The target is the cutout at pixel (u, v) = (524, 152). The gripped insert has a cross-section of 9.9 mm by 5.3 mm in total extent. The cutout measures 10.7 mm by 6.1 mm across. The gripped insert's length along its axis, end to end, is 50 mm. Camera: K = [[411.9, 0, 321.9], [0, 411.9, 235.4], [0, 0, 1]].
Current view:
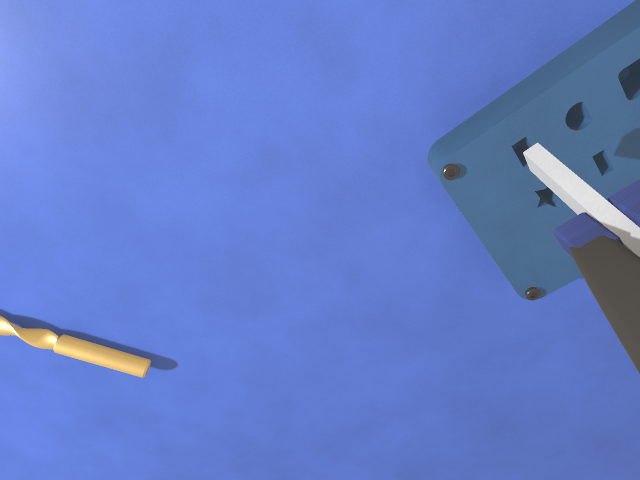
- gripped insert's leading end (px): (533, 156)
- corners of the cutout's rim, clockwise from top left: (511, 146), (525, 136), (537, 158), (523, 167)
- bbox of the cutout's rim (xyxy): [511, 136, 537, 167]
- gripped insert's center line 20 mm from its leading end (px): (573, 191)
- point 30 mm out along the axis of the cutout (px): (564, 177)
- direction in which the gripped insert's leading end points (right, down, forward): [-0.24, -0.67, 0.70]
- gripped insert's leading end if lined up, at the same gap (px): (554, 171)
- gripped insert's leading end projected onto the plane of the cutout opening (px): (505, 138)
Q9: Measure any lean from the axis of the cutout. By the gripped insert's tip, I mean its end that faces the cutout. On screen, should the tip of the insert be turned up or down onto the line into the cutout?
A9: down
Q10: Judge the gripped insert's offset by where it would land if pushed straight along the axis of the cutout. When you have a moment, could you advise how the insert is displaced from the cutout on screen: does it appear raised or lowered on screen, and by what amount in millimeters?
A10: Raised, 5.3 mm
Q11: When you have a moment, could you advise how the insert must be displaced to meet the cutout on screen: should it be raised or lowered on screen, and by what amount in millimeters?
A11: Lowered, 5.3 mm
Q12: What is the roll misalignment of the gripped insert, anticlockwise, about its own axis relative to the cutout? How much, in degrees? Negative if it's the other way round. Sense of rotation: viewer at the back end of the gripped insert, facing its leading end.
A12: 0.0
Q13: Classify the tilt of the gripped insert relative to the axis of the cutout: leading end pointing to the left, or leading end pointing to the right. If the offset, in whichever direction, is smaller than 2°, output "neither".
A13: left
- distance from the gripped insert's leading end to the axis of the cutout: 9.9 mm
